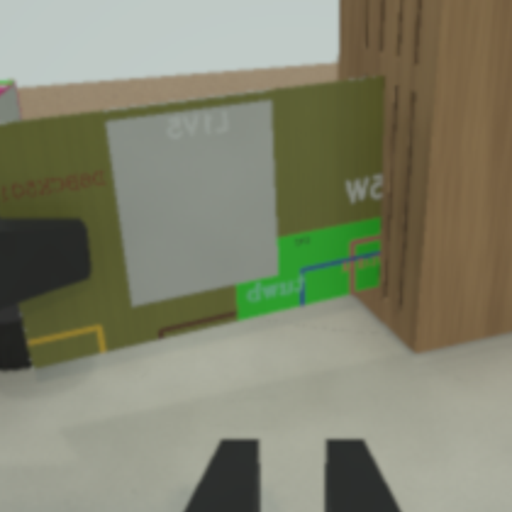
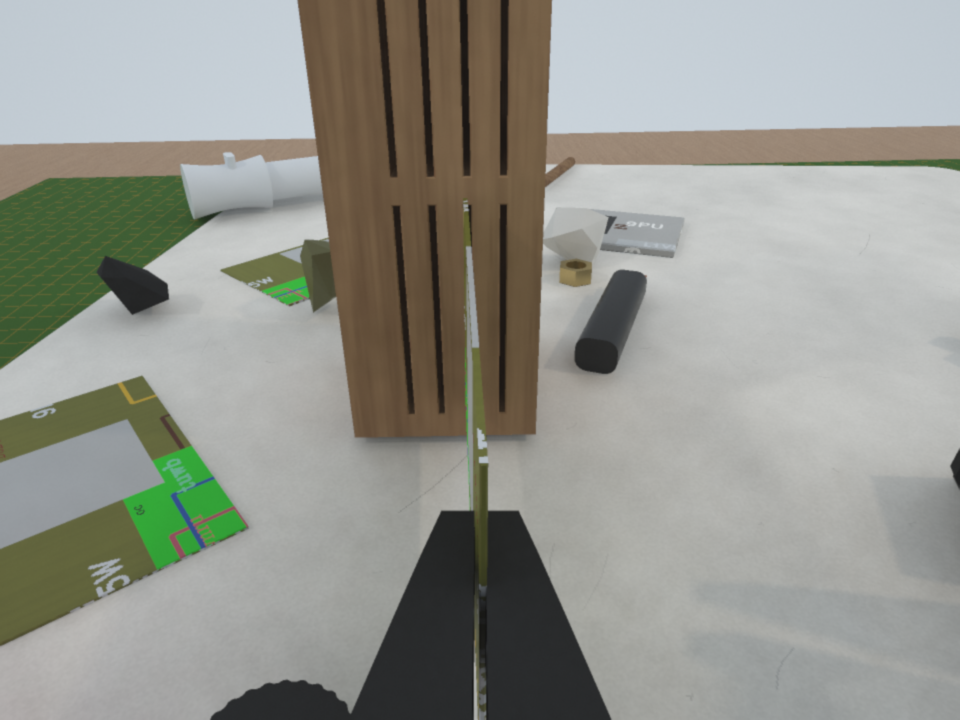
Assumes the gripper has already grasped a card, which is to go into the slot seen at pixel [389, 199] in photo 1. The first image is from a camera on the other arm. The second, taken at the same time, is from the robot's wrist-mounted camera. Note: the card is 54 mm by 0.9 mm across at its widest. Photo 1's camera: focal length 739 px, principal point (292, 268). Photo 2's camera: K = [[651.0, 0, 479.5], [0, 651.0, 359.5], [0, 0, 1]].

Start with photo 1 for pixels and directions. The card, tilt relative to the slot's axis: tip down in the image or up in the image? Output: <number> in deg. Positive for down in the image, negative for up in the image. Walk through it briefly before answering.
Tip at (381, 188)
50 mm back along its center line: (180, 225)
If it were straight, that would be at (178, 216)
The difference has a component of 8.9 px down in the image
At about 4.58 px/mm, that's 8.9 / 4.58 = 1.9 mm
Its rear end leans asin(1.9 / 50) = 2° that way, so its tip points up in the image
So: -2
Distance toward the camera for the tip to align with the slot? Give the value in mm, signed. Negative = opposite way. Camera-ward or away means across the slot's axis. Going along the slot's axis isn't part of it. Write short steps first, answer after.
Photo 1: tip at (381, 188), slot at (389, 199)
Photo 2: tip at (466, 311), slot at (470, 318)
Let g be the gap along the axis, d the offset away from photo 1's camera, and s the offset downward in photo 1
s ≈ -3.0 mm
In photo 1 it looks 1.6 mm out along the axis: 0.89 g + 0.47 d = 1.6
In photo 2 it looks -0.8 mm across the axis (right is positive): -0.92 d + 0.38 s = -0.8
Solving: g = 2.0 mm, d = -0.4 mm
So: -0.4
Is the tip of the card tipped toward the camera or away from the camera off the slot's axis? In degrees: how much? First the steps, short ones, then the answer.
If it were straight, the card would be seen about 63° from end-on
It's seen about 62° from end-on
Its rear end leans 63 - 62 = 1° toward the camera, so its tip points away from the camera
So: away, 1°
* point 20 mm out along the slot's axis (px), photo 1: (314, 210)
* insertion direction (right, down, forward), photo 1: [0.93, -0.16, 0.33]
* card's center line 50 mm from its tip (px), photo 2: (473, 446)
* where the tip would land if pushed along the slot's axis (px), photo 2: (466, 307)
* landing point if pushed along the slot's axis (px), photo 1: (388, 187)
